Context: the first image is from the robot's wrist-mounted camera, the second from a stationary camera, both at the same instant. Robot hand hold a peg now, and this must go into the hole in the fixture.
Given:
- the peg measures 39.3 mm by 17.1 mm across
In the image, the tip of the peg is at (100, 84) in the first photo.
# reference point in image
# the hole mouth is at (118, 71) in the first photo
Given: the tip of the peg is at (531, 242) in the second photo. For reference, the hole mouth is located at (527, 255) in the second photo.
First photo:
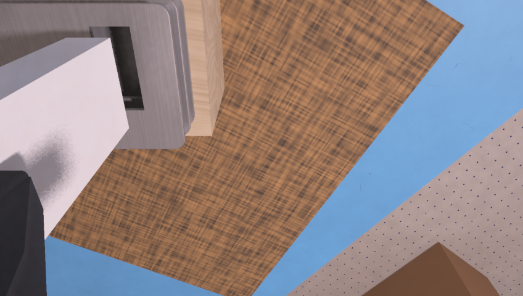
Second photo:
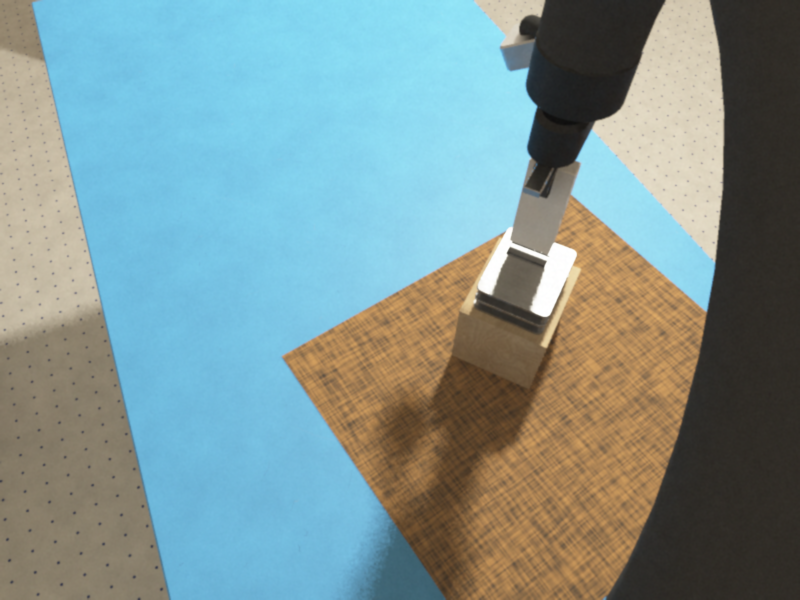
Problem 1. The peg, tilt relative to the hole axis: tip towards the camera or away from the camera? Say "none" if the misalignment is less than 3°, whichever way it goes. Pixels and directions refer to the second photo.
none

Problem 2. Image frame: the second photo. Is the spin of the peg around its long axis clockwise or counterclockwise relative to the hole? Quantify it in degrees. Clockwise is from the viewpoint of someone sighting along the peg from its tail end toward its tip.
0.0°

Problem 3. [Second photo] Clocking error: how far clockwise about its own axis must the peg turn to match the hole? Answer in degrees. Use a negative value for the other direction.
0.0

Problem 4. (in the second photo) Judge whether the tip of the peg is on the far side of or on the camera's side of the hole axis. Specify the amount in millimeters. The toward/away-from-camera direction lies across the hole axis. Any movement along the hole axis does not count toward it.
0.3 mm to the camera's side

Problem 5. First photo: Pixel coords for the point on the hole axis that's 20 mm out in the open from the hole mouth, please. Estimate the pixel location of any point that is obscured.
(101, 85)

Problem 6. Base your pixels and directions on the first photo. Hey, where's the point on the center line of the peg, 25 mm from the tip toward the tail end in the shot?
(72, 108)

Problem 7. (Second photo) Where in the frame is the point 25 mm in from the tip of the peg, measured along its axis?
(536, 225)

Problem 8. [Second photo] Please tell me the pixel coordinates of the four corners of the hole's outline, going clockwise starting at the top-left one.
(511, 241), (550, 256), (544, 269), (505, 254)

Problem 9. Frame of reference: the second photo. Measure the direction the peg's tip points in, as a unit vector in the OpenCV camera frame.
[-0.01, 0.56, 0.83]

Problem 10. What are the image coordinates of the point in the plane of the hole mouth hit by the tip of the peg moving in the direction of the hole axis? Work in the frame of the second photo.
(527, 255)

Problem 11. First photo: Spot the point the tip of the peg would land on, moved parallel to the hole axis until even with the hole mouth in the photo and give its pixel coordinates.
(117, 70)

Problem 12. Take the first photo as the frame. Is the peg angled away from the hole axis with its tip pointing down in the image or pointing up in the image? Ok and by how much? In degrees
0.1° down
